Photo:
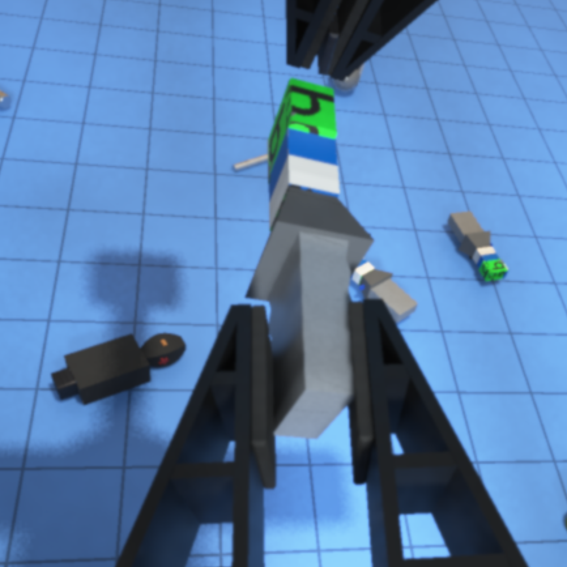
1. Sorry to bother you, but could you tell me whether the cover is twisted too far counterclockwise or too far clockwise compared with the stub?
Clockwise
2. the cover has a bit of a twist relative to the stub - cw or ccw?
cw
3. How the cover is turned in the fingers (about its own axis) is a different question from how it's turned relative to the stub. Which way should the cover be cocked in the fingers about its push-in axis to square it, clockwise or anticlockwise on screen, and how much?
anticlockwise, 19.6°
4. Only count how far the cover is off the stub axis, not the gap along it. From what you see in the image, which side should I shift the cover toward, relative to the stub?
The right
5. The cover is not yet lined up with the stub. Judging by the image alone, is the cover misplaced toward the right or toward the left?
Toward the left
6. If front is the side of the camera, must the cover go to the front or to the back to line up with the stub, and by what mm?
To the front, 2.4 mm.
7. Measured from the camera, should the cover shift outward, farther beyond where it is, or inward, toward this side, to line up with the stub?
Inward
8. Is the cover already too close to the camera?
No
